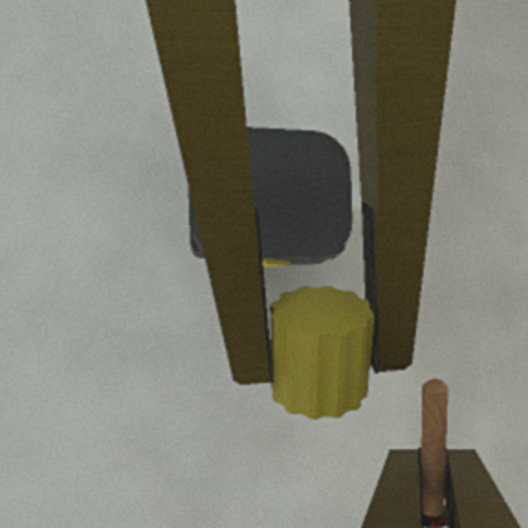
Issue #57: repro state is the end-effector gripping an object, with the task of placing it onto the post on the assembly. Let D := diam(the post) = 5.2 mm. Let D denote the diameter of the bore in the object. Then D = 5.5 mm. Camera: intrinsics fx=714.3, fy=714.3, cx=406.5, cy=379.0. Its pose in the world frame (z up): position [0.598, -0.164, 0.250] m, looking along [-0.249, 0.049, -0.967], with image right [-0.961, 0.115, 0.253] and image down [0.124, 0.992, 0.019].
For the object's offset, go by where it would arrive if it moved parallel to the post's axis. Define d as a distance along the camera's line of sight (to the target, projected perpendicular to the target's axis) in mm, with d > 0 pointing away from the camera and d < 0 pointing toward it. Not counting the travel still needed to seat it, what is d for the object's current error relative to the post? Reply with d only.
-8
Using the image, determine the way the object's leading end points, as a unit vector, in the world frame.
[0.06, 0.83, -0.55]
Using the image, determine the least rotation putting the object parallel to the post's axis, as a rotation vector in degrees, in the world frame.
[9, 1, 3]
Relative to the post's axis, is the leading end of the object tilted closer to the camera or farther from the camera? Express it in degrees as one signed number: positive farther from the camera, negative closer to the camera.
8
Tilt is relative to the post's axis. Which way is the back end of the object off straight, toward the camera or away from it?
Toward the camera, by 8°.
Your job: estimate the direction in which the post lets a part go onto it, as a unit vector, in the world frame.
[0.00, 0.91, -0.41]
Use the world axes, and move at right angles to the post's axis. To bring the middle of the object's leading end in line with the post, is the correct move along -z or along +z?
-z
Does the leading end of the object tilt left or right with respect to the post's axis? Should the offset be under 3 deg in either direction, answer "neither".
left
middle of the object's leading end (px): [319, 390]
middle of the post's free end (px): [435, 382]
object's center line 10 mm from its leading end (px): [321, 343]
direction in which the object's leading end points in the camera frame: [-0.10, 0.82, 0.56]
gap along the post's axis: 3 mm
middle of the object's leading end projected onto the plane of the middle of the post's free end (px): [320, 403]
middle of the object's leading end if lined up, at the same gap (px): [435, 369]
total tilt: 9 deg
